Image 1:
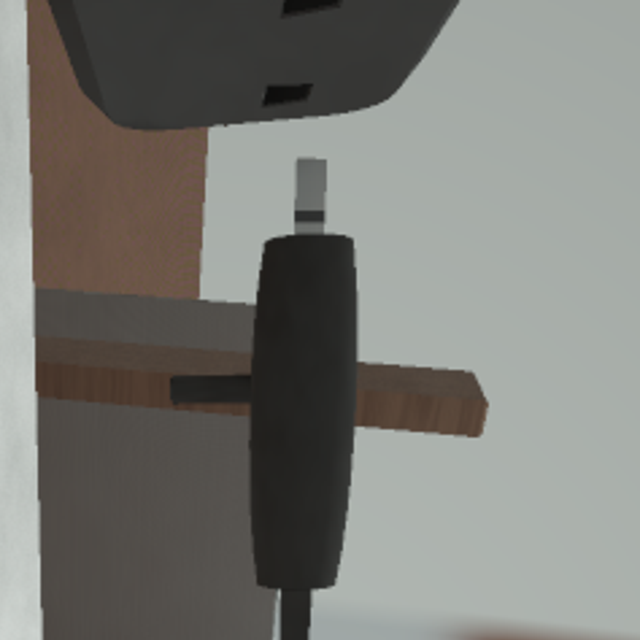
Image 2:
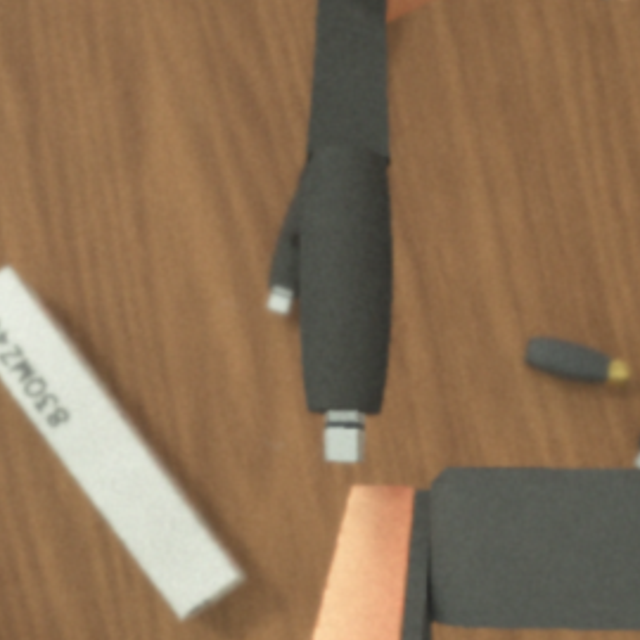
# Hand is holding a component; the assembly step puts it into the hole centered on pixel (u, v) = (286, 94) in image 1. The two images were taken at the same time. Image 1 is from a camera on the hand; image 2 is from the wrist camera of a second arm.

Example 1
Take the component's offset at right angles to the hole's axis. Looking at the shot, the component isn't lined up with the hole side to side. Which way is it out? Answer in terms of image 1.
Right

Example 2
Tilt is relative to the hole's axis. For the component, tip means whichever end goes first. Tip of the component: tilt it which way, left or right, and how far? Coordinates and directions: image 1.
3° to the left

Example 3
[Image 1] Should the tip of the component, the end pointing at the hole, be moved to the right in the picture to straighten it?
No

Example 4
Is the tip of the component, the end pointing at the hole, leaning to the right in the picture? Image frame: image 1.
Yes

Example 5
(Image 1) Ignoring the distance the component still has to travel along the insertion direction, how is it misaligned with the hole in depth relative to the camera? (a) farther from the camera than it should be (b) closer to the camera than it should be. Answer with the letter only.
a

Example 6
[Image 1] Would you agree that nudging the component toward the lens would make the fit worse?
No
